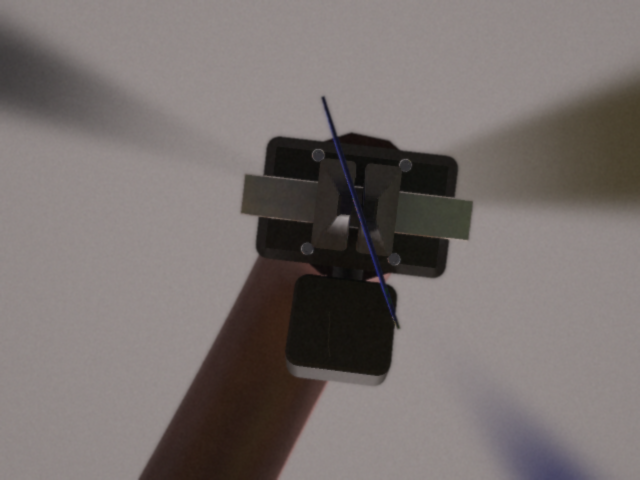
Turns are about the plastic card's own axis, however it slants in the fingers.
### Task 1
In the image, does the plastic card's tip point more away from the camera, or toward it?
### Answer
toward

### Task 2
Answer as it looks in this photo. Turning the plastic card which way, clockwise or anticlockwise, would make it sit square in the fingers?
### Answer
clockwise
